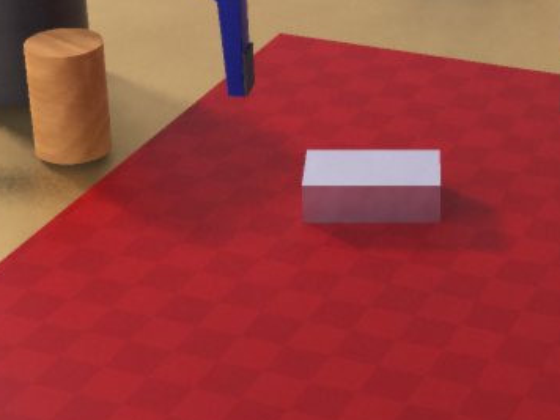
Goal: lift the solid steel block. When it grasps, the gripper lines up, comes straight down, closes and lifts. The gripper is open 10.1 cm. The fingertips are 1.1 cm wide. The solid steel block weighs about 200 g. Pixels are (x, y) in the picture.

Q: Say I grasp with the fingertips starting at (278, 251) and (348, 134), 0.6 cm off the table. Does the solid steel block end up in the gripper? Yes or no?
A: Yes
